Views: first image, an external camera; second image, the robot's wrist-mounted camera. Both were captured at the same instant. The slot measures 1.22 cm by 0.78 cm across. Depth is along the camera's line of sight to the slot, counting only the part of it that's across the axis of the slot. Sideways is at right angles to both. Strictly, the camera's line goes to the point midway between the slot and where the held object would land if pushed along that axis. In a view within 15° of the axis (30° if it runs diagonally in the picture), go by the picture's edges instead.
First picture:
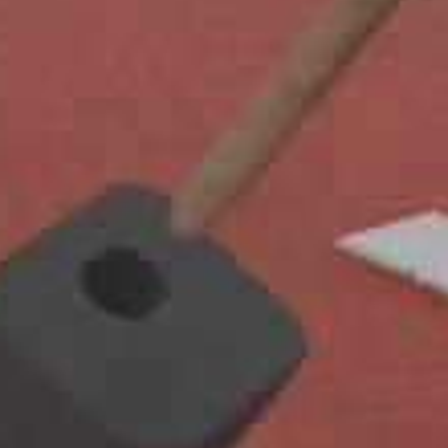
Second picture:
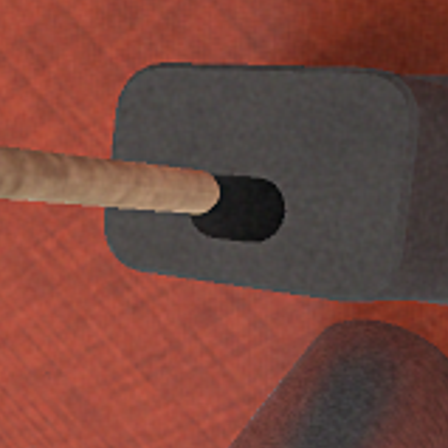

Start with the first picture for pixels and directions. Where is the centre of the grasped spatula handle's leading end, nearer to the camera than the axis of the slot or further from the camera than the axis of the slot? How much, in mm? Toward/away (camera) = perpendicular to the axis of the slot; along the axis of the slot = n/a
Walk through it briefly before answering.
The first picture: leading end at (187, 225), slot at (123, 282)
The second picture: leading end at (197, 192), slot at (235, 208)
Let g be the gap along the axis, d the offset away from the first picture's camera, and s the offset to the right in the first picture
s ≈ 1.4 mm
In the first picture it looks 8.1 mm out along the axis: 0.84 g + 0.54 d = 8.1
In the second picture it looks 4.3 mm out along the axis: 0.45 g + 0.89 d + 0.12 s = 4.3
Solving: g = 9.9 mm, d = -0.3 mm
=> Nearer, 0.3 mm
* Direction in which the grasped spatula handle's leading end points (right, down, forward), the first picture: [-0.54, 0.71, 0.44]
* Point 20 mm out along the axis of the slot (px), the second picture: (148, 200)
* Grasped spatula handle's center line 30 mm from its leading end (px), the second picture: (47, 176)
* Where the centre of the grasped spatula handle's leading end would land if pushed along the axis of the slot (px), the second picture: (238, 195)
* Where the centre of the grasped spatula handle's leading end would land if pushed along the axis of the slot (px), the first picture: (134, 293)
